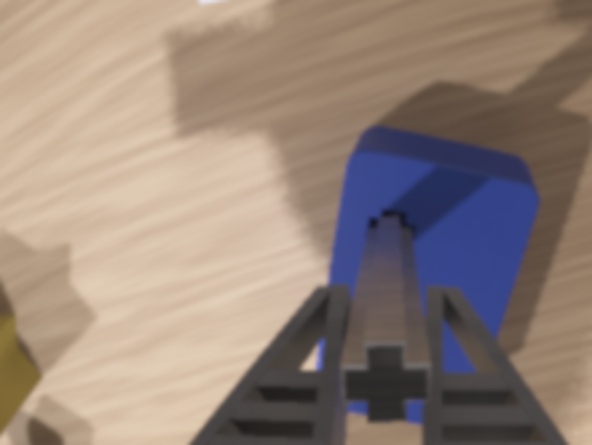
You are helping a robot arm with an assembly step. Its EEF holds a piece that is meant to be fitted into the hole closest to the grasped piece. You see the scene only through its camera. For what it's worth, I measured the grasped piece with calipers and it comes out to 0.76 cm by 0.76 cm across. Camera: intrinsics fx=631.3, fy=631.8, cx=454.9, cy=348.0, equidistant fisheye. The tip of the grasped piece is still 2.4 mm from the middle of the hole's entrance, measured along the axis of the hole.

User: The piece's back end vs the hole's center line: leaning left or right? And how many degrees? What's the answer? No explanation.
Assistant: 1.8 deg right
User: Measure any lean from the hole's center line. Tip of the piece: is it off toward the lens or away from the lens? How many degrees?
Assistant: Away from the lens, 13.3°
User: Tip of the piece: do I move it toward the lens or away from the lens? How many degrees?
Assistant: Toward the lens, 13.3°
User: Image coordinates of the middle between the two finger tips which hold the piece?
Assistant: (389, 299)
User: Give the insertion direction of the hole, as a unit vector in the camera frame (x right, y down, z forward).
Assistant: [-0.01, -0.56, 0.83]
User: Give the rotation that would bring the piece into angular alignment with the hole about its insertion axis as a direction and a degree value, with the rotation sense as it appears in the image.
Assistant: clockwise 11.8 deg
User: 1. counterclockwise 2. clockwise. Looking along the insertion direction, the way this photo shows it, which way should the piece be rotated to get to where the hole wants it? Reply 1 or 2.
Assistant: 2
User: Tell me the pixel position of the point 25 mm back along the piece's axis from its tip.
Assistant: (388, 272)
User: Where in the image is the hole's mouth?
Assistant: (390, 232)
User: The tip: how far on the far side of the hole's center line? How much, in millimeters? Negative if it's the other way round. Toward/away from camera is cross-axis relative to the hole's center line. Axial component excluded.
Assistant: -0.1
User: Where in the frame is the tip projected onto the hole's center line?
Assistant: (389, 237)
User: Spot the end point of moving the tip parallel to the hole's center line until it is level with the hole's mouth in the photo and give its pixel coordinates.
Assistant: (390, 231)
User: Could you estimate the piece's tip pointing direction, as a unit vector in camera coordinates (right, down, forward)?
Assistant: [-0.09, -0.37, 0.93]
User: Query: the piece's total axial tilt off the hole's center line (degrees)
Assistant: 13.5
